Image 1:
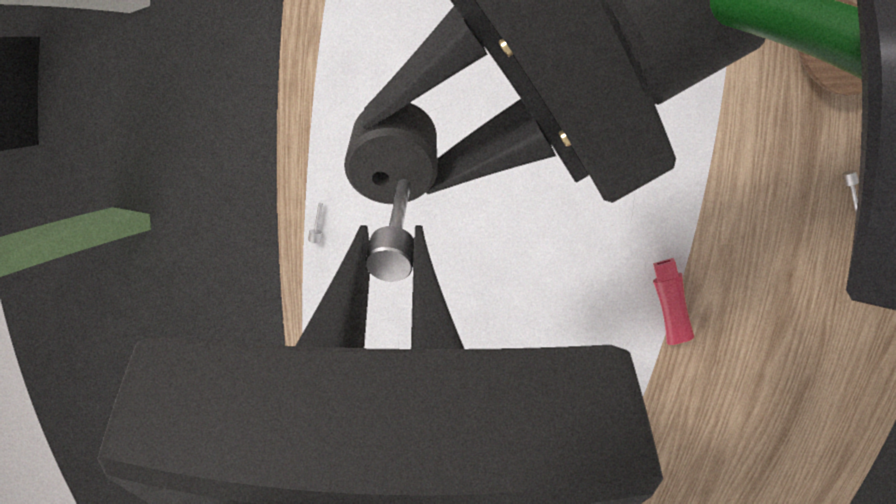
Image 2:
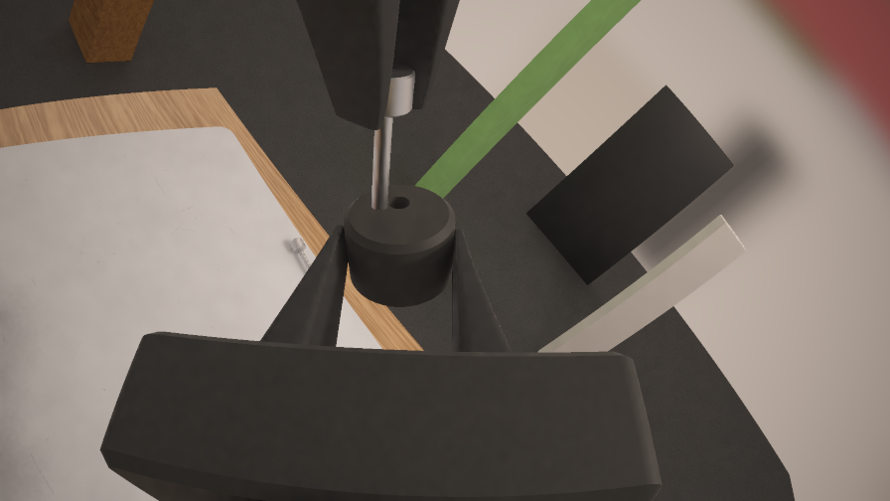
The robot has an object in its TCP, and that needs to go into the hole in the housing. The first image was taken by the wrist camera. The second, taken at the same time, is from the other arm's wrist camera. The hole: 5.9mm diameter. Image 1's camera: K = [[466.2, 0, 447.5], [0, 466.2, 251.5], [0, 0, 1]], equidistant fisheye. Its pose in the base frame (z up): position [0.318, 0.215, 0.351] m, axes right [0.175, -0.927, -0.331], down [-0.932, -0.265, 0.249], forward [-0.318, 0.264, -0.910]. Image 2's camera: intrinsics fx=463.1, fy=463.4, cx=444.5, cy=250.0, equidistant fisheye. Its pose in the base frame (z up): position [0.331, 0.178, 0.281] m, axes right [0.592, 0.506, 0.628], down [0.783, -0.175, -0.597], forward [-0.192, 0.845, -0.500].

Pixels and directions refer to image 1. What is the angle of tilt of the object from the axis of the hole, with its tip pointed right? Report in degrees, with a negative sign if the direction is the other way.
4

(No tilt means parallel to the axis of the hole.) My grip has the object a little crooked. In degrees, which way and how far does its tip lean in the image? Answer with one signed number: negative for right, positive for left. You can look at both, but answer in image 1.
-4°
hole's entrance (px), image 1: [380, 178]
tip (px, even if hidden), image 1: [404, 183]
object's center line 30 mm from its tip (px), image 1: [391, 247]
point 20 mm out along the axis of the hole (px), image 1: [375, 219]
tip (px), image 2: [379, 207]
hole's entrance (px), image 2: [399, 202]
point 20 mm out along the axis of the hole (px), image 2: [398, 138]
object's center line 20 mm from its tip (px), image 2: [382, 138]
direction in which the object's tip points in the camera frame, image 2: [-0.12, 0.77, 0.63]
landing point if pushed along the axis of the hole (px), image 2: [379, 215]
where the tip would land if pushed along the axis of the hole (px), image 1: [404, 178]

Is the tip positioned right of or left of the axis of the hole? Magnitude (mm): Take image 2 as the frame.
left, 5.4 mm

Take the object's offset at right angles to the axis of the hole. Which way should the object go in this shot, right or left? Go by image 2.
It should go right.
